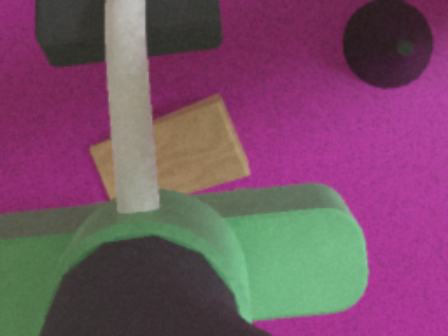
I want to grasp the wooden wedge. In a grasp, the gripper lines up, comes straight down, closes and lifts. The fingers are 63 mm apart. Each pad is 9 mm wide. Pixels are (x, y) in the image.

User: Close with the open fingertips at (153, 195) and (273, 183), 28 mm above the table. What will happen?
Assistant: It slips out as the fingers close.
